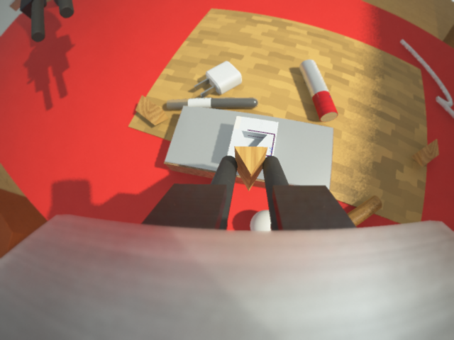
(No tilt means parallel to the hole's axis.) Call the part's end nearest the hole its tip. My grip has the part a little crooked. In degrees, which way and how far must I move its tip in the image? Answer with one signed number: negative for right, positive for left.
-3.6°

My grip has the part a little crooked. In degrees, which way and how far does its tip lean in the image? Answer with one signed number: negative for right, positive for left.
3.6°

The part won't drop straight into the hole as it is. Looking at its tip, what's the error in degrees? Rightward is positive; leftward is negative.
-3.6°

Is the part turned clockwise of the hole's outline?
No.

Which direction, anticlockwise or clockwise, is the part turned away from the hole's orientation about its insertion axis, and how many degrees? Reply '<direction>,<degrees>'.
anticlockwise,10.5

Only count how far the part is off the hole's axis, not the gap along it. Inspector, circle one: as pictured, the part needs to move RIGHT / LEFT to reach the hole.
Right

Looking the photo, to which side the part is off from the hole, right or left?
Left

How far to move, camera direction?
27.6 mm away from the camera.

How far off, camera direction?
27.6 mm too close to the camera.

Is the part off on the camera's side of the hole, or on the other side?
the camera's side
